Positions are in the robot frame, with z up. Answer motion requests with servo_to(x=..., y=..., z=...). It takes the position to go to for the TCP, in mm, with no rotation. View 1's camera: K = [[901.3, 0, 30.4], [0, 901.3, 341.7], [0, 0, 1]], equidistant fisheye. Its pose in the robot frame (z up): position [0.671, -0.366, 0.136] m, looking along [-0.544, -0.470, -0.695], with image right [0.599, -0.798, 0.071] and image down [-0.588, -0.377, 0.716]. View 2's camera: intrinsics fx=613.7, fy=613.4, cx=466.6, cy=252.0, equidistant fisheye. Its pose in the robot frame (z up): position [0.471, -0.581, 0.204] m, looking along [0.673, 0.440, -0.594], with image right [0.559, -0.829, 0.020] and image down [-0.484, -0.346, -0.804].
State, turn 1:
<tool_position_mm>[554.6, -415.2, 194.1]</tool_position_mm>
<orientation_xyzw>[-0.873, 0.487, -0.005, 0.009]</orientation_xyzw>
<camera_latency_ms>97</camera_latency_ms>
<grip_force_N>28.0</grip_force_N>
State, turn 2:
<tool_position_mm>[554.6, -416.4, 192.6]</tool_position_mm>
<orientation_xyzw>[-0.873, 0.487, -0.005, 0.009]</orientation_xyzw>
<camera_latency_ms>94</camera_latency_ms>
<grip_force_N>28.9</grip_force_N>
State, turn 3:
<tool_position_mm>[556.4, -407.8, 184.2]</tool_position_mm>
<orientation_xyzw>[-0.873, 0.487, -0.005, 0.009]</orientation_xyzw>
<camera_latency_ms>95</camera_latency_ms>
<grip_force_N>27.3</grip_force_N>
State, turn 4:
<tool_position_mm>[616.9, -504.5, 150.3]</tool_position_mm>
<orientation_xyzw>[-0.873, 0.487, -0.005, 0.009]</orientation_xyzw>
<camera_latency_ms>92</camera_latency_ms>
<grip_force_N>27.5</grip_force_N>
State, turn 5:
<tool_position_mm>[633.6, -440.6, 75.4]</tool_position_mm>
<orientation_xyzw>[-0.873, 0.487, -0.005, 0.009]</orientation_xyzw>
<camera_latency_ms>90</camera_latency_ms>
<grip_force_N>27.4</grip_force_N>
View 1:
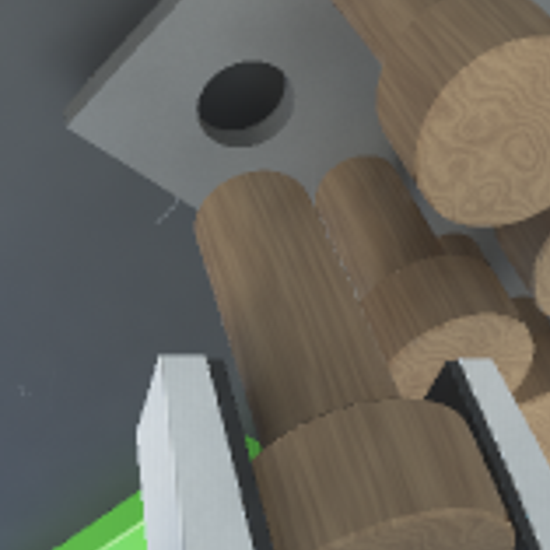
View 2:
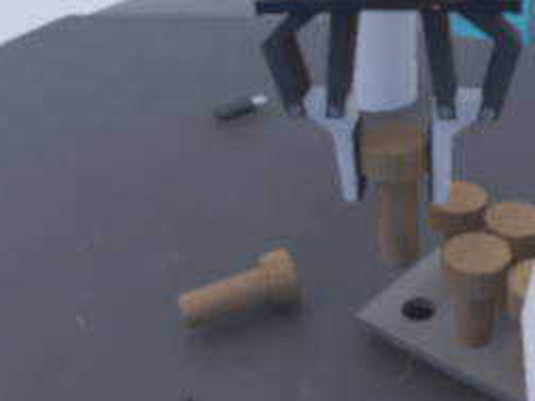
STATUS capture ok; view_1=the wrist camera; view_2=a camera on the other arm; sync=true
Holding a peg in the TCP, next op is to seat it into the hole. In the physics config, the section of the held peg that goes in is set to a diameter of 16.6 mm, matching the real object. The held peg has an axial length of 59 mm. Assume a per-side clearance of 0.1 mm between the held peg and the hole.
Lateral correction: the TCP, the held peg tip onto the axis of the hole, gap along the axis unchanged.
servo_to(x=637.6, y=-446.7, z=75.4)
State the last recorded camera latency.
90 ms
